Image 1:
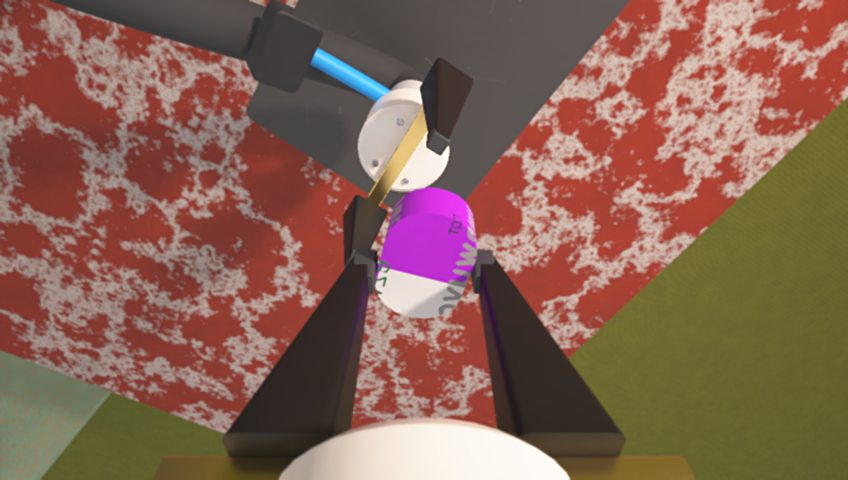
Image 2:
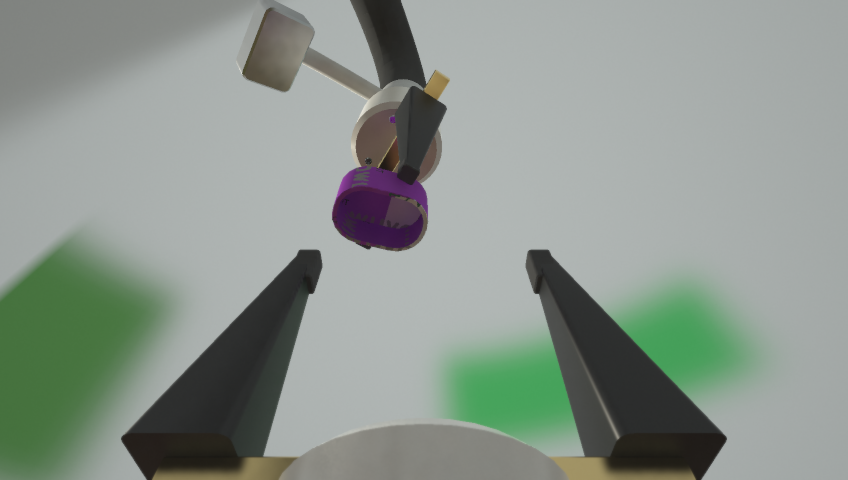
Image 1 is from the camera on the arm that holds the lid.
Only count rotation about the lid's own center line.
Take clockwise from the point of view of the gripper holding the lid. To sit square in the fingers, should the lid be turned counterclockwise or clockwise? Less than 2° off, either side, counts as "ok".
counterclockwise
